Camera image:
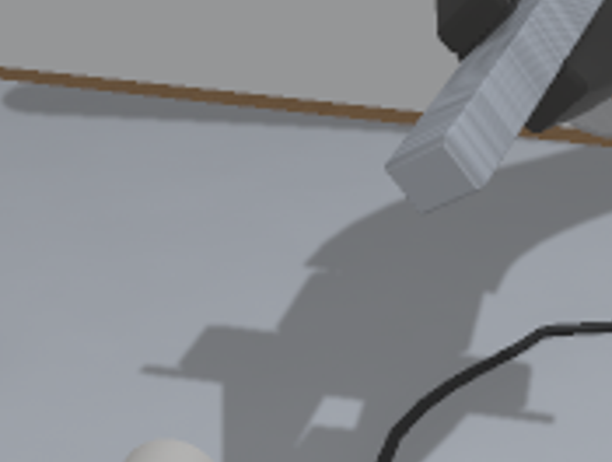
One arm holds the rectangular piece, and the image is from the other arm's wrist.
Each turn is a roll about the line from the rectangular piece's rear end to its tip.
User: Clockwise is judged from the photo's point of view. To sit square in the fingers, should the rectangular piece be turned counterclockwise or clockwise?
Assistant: counterclockwise

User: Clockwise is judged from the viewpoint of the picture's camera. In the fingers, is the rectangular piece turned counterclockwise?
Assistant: no

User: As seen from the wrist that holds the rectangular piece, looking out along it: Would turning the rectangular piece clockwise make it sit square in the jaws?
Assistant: yes

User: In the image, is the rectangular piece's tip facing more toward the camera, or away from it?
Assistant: toward
